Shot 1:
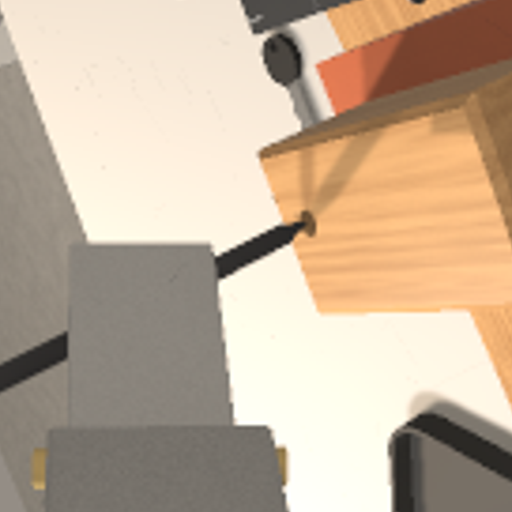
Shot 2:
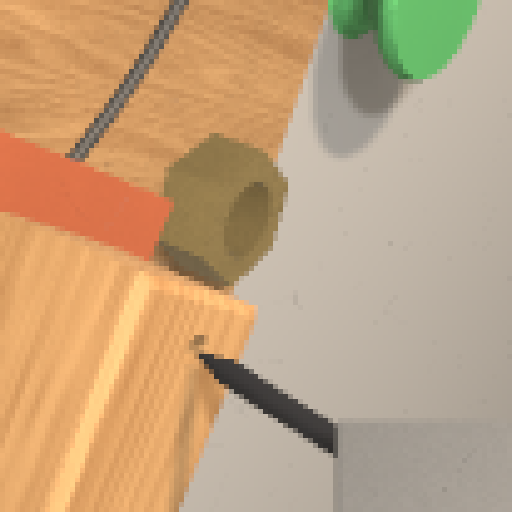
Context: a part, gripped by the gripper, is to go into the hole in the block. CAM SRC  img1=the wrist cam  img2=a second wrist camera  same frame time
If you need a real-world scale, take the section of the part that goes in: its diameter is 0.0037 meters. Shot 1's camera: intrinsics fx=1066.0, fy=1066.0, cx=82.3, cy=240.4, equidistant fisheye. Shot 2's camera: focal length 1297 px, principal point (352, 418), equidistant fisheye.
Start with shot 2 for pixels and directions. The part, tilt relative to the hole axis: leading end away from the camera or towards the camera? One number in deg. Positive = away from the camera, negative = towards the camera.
-2
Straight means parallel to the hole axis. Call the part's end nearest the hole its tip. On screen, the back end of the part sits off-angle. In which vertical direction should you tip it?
Up
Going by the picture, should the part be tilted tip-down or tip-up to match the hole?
tip-down
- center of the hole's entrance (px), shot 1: (306, 222)
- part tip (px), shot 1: (305, 223)
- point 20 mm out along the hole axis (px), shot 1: (215, 268)
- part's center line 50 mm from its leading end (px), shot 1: (73, 342)
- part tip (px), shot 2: (196, 353)
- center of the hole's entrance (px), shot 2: (195, 353)
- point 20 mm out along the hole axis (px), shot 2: (318, 408)
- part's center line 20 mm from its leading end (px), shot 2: (312, 426)
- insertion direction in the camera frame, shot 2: [-0.84, -0.38, 0.38]
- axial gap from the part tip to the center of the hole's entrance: 0.2 mm
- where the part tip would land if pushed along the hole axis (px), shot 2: (195, 352)
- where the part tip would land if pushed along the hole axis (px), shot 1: (306, 222)
